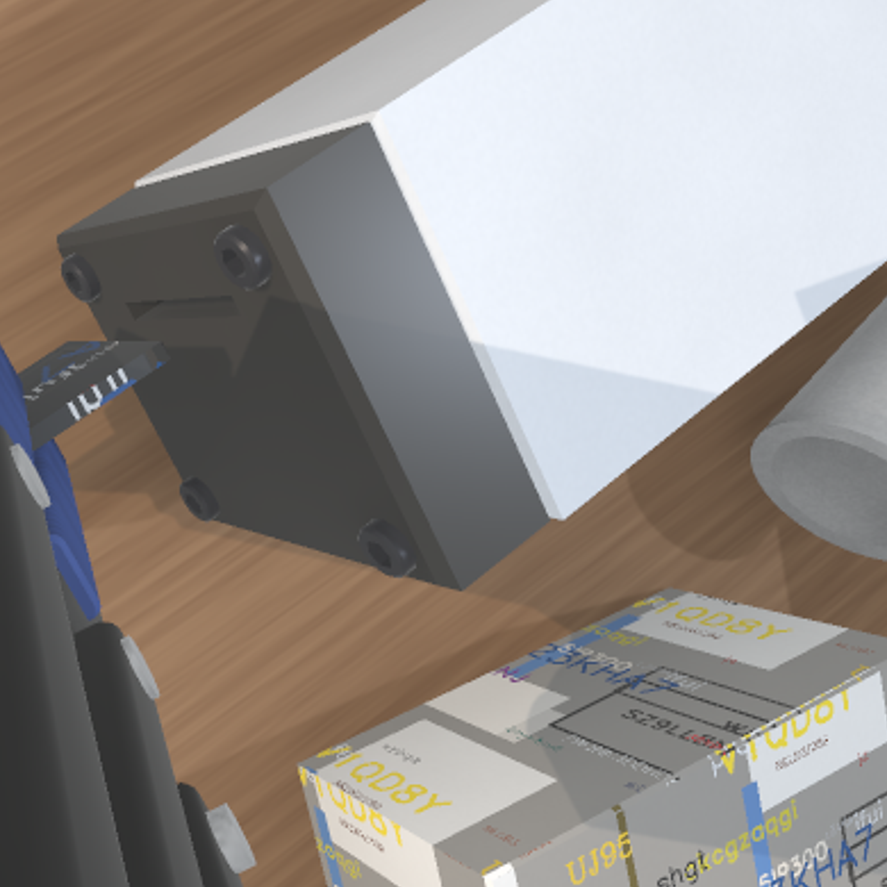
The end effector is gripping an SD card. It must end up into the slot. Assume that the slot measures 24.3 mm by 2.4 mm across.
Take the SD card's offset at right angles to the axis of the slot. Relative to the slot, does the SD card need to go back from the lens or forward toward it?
Forward toward the lens, 1 mm.

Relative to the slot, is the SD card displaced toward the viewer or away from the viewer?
Away from the viewer

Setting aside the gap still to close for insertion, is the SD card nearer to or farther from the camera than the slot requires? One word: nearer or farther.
farther
